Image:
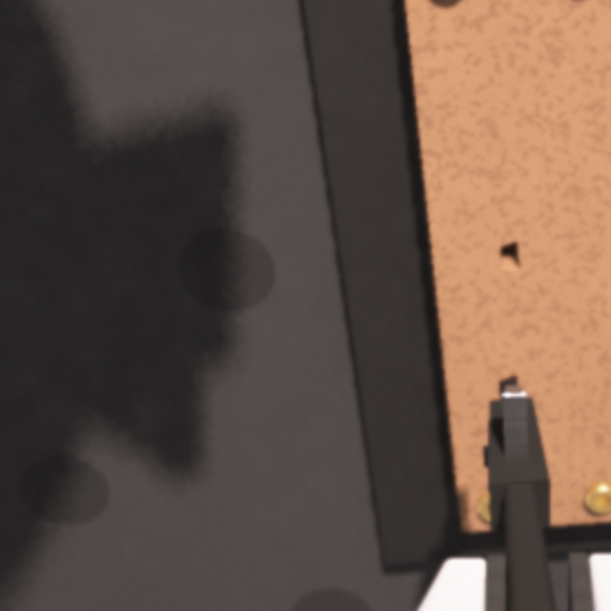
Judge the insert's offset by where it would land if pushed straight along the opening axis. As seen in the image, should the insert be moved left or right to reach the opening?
Right
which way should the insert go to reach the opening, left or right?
right
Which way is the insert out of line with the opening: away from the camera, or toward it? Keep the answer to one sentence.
It is out of line away from the camera.
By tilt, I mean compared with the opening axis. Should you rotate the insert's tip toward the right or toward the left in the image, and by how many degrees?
Toward the right, 2°
